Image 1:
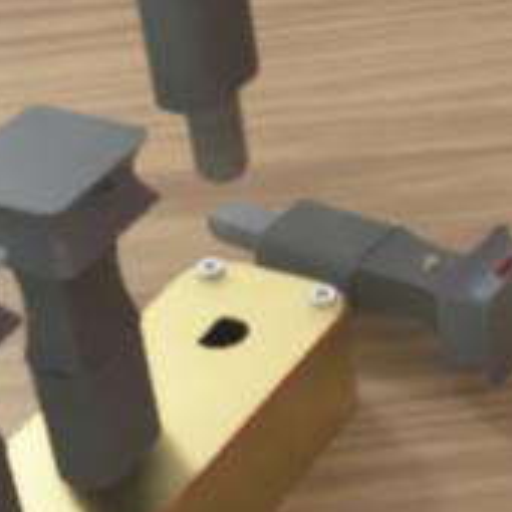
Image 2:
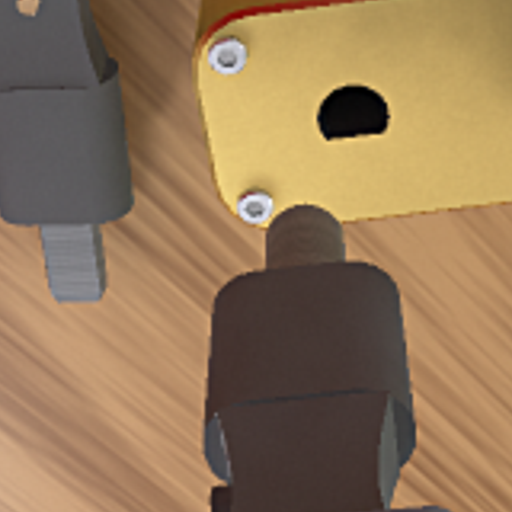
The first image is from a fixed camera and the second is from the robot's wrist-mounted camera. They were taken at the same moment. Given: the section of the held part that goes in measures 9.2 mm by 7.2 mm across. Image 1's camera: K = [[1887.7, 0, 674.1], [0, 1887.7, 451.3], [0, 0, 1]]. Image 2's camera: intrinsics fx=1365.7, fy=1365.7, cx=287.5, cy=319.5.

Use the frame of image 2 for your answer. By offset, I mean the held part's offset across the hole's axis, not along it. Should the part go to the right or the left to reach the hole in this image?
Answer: The right
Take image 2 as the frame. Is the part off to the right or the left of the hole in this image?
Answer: The left
